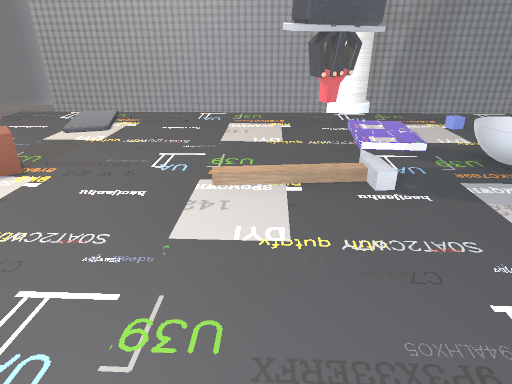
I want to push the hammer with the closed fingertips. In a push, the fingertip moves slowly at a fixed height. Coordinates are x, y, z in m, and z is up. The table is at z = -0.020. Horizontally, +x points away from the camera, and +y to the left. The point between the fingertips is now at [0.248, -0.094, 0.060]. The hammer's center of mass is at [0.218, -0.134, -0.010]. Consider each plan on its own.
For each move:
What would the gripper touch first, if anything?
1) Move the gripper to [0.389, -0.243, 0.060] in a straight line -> Nothing
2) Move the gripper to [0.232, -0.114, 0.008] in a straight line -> Nothing
